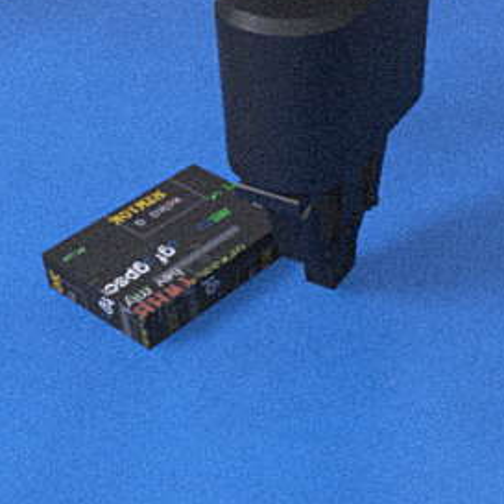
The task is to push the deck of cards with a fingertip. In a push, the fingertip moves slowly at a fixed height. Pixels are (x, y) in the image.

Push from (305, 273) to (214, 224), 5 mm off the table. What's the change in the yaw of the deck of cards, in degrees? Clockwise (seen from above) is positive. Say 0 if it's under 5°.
-35
